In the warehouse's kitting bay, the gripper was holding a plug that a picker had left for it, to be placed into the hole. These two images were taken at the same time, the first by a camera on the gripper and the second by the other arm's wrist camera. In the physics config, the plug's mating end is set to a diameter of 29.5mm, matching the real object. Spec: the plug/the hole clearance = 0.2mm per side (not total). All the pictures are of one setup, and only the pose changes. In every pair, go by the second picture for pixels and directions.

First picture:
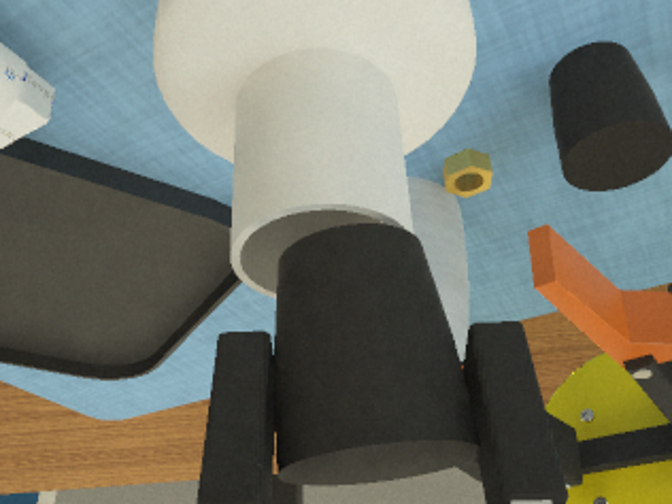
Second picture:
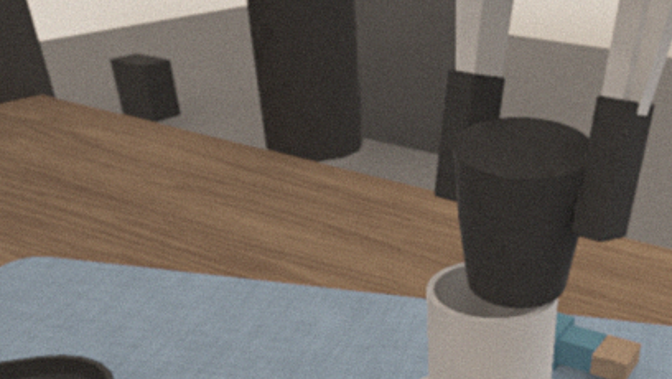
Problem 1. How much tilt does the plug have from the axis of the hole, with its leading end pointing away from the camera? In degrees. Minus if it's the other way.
7.1

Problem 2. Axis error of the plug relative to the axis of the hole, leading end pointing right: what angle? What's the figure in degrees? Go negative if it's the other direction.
-0.1

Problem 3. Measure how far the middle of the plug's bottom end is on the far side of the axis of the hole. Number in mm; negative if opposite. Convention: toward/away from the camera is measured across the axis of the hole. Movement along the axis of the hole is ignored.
0.4

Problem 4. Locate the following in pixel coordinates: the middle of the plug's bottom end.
[516, 279]

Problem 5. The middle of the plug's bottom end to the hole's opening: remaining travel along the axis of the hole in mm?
2.8 mm

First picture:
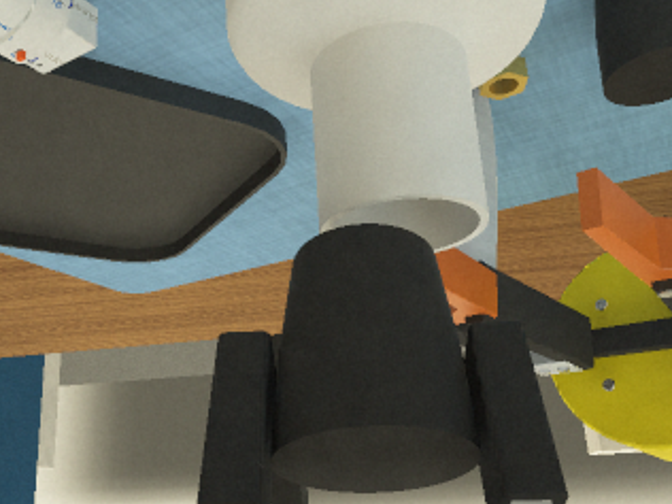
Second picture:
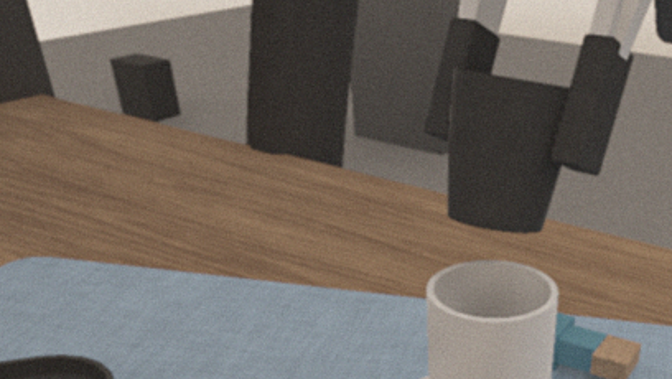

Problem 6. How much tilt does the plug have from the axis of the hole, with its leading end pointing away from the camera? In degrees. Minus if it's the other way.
-12.9

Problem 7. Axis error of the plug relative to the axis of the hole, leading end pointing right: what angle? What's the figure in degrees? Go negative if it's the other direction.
-7.0

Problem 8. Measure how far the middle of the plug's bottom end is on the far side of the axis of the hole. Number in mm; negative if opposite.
15.6

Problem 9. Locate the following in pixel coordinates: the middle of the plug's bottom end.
[494, 221]

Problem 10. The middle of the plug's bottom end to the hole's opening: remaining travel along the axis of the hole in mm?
11.5 mm

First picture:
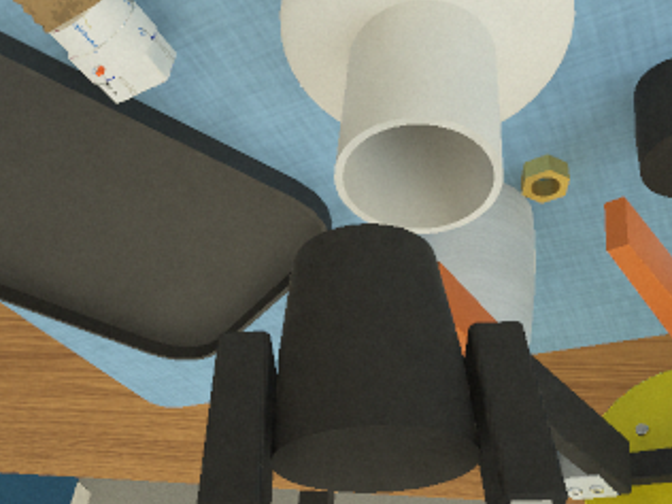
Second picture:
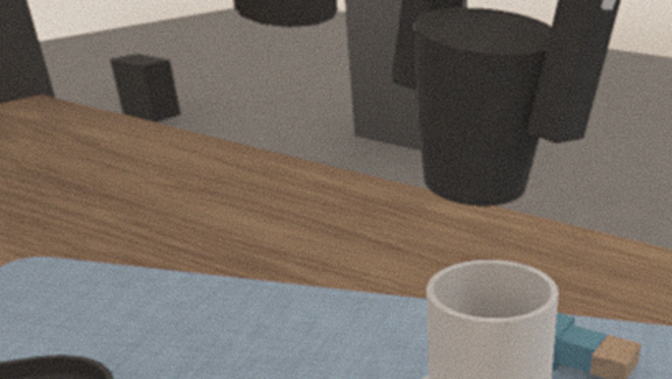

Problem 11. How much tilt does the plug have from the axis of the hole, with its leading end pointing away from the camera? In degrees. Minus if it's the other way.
6.4

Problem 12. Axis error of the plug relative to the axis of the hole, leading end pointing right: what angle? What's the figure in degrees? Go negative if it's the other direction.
-3.7

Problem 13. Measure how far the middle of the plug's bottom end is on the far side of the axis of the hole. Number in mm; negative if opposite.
8.5

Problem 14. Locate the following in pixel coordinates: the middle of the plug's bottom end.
[475, 181]

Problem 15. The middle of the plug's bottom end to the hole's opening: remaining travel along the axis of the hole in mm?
24.9 mm
